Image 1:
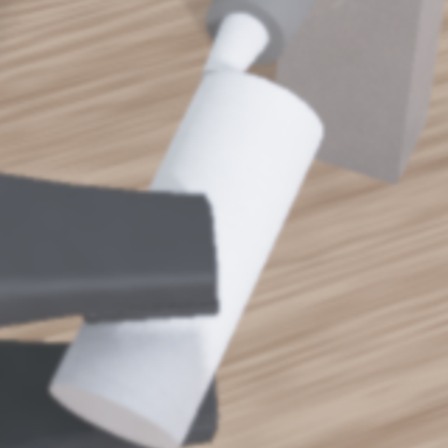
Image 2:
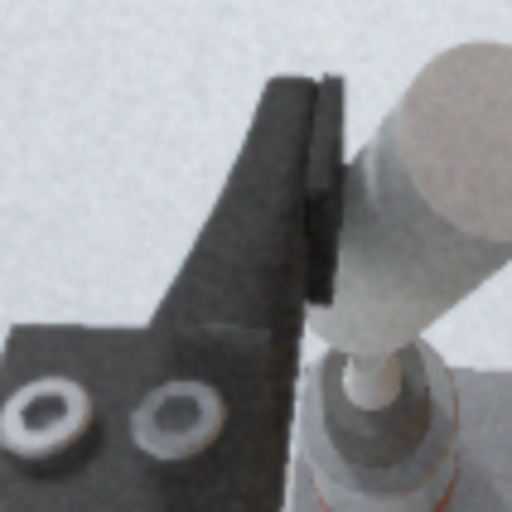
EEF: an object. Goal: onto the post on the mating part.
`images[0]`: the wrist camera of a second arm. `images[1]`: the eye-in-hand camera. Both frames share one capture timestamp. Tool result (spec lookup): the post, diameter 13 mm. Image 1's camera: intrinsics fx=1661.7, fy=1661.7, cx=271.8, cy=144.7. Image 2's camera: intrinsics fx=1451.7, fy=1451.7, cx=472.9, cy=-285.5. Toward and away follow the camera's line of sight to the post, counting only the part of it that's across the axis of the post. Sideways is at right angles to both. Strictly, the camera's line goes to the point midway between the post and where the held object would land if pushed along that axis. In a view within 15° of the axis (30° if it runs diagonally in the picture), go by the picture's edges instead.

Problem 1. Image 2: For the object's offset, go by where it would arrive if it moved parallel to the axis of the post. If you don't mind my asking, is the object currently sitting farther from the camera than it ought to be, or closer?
farther
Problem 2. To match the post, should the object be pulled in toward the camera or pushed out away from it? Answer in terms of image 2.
Pulled in
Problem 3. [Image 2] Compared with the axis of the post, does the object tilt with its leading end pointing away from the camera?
yes
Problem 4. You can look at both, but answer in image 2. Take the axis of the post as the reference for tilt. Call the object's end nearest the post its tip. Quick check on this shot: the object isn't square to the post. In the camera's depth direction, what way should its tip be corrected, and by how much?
Toward the camera, 5°
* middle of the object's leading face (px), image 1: [262, 107]
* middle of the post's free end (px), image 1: [215, 81]
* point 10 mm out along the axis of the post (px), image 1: [184, 132]
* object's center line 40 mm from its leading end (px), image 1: [130, 383]
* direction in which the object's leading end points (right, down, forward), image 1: [0.39, -0.84, 0.38]
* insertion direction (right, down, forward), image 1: [0.37, -0.68, 0.63]
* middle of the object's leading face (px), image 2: [365, 272]
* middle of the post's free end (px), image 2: [369, 355]
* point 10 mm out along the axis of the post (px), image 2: [365, 329]
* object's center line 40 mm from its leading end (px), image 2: [480, 154]
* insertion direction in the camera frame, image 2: [-0.02, 0.61, 0.79]
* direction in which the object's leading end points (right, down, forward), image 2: [-0.31, 0.55, 0.77]
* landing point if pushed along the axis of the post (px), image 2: [366, 279]
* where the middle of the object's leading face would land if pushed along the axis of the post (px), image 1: [270, 94]
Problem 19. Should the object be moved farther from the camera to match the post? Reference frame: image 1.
Yes
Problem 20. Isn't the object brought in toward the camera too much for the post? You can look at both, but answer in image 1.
Yes
